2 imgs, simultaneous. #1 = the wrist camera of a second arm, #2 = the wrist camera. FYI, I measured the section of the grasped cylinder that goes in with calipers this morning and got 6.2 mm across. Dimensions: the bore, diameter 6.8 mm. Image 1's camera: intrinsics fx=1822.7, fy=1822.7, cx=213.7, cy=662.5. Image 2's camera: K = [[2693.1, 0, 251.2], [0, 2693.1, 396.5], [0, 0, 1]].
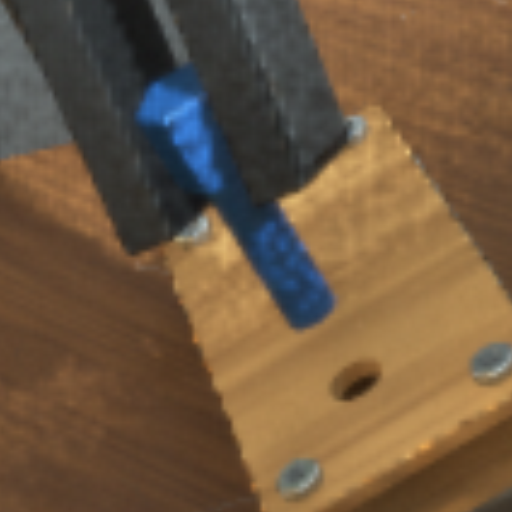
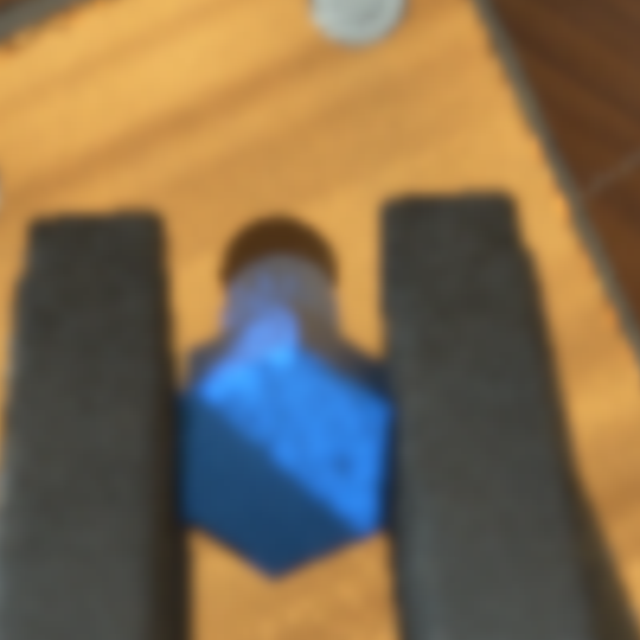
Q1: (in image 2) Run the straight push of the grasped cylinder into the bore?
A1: Yes. It's lined up and straight, so slide it straight in.
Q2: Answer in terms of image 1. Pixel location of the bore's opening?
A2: (355, 380)
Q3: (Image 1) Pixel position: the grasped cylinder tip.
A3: (311, 310)
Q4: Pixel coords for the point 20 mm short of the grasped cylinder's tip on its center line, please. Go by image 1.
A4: (227, 174)
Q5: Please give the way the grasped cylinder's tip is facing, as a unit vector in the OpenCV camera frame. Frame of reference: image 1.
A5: [0.48, 0.60, 0.64]
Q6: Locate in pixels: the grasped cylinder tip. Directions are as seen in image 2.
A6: (281, 314)
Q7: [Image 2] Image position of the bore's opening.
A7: (279, 274)
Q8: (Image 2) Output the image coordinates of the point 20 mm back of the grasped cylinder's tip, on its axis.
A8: (282, 403)
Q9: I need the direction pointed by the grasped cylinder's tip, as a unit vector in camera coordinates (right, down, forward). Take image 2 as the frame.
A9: [0.01, -0.23, 0.97]
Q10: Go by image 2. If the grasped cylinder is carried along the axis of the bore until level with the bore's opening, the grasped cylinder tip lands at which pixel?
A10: (278, 272)
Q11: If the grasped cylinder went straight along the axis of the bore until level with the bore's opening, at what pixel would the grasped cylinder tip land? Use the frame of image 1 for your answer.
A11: (355, 380)
